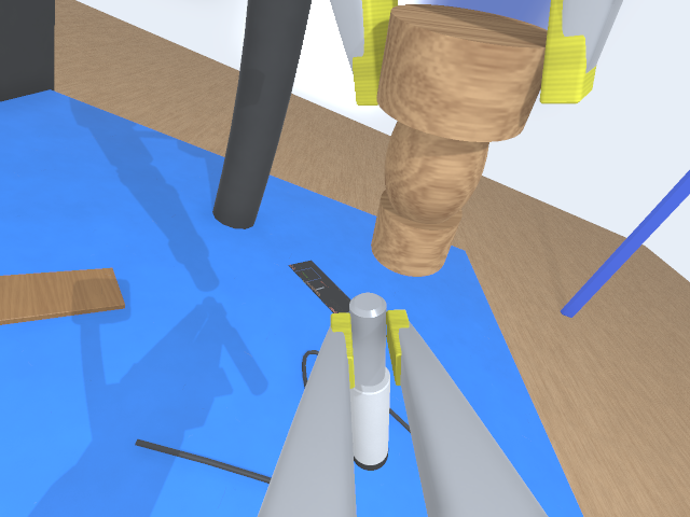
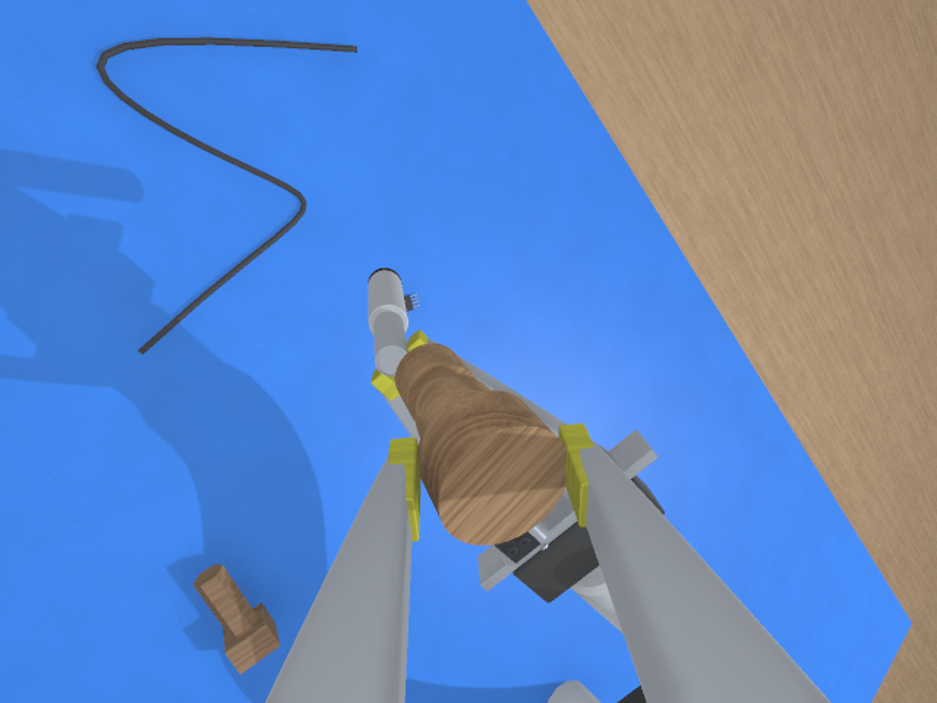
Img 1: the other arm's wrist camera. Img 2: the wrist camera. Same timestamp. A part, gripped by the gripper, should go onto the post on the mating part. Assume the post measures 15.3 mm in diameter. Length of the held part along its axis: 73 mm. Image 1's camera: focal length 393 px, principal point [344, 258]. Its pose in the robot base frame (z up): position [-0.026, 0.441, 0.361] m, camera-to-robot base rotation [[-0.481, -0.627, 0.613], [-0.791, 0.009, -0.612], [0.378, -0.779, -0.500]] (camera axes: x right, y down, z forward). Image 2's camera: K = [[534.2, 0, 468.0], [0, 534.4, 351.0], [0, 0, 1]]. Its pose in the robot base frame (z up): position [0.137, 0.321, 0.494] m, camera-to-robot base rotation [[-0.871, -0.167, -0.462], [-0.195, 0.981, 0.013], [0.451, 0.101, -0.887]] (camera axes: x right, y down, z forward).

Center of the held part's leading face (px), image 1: [407, 251]
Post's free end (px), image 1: [367, 301]
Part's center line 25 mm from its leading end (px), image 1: [424, 192]
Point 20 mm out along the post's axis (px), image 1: [367, 261]
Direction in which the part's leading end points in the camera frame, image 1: [-0.11, 0.74, 0.66]
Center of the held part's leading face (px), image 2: [428, 374]
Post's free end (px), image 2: [392, 363]
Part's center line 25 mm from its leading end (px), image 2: [449, 405]
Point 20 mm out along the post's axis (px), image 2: [394, 385]
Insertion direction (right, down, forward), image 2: [-0.17, -0.42, 0.89]
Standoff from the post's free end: 26.2 mm
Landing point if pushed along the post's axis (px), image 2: [422, 346]
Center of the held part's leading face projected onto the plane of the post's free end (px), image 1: [404, 305]

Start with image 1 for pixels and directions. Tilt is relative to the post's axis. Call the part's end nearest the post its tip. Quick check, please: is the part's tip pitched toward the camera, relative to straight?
No

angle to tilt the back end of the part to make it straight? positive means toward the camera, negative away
-6.7°

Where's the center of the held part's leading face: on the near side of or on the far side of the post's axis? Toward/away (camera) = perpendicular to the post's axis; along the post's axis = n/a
Near side

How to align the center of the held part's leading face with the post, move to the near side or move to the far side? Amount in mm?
2.0 mm to the far side

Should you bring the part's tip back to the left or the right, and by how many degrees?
The right, 9.6°

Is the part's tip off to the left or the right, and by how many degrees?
The left, 9.6°

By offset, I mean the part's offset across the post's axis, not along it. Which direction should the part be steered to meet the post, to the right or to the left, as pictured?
It should be steered to the left.

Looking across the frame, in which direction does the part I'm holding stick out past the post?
To the right.
